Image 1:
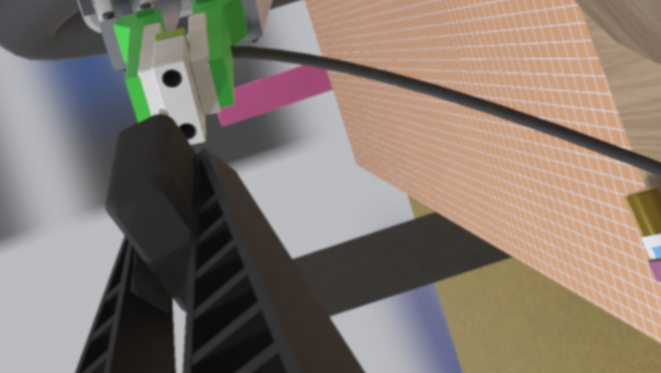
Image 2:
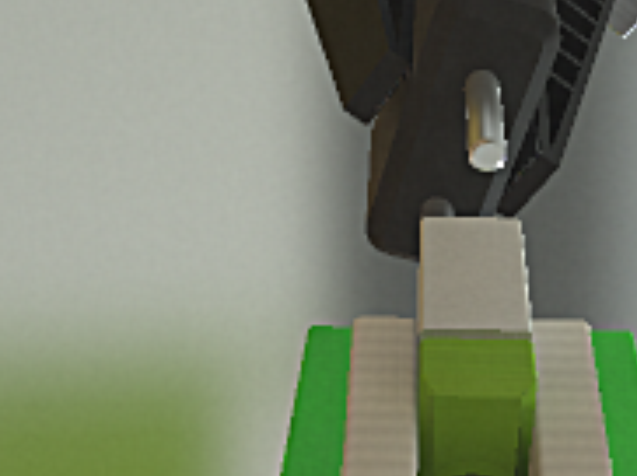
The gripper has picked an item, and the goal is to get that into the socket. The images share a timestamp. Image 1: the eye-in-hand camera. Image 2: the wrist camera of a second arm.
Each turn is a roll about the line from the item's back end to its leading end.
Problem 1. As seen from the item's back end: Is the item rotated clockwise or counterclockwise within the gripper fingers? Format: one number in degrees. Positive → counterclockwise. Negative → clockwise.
-20
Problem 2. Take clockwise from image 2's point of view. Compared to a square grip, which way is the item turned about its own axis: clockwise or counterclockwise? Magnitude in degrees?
Counterclockwise, 20°
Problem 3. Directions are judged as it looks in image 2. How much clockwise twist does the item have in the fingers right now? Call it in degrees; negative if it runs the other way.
-20
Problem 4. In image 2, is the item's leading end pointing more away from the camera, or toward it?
Toward
